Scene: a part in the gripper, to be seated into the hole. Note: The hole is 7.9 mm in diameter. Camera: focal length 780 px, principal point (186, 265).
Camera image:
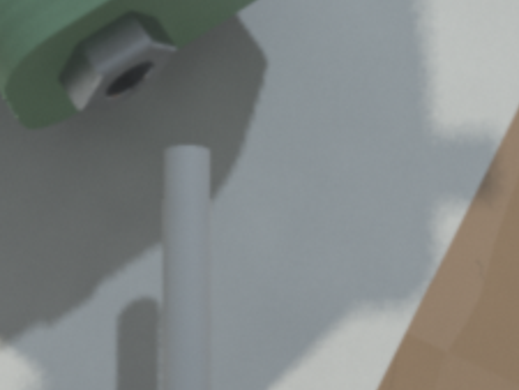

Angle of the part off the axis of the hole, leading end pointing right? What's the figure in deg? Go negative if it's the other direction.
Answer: 33.0
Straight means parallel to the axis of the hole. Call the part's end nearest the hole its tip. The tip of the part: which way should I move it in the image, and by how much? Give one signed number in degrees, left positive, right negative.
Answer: 33.0°
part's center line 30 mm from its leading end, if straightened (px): (307, 329)
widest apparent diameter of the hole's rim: 57 px
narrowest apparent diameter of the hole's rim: 18 px
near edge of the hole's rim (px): (124, 72)
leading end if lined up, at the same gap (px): (178, 153)
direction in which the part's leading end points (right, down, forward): [0.00, -0.99, 0.13]
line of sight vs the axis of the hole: 72.2 degrees
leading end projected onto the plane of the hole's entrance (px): (138, 80)
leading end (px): (186, 152)
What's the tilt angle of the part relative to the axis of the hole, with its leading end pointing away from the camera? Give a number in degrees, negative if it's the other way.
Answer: 7.7
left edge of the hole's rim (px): (106, 96)
